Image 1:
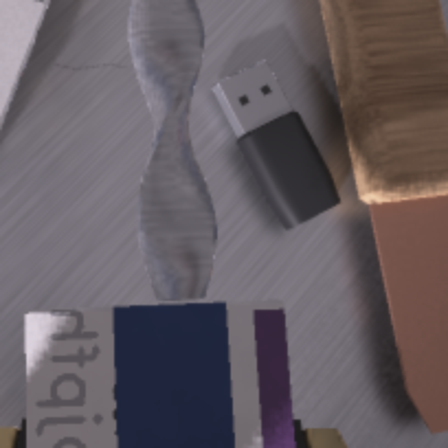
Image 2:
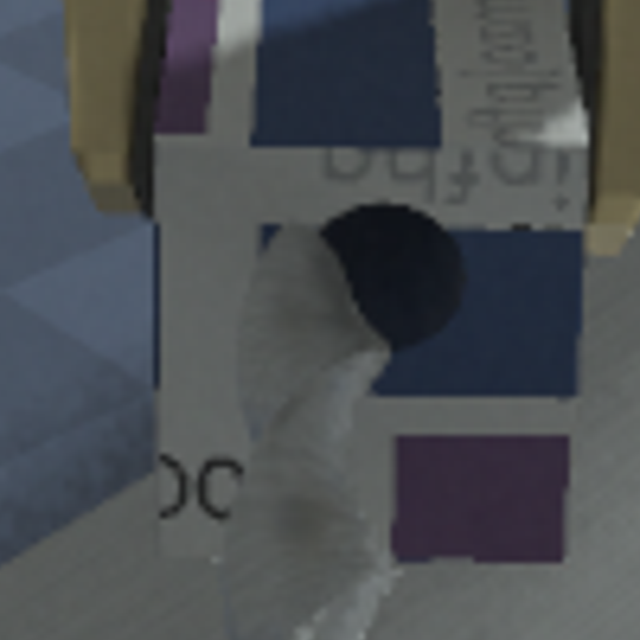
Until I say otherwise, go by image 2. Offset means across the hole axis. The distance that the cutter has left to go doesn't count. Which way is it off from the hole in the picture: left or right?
Left

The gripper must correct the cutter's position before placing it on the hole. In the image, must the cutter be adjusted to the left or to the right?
To the right

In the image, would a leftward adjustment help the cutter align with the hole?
No
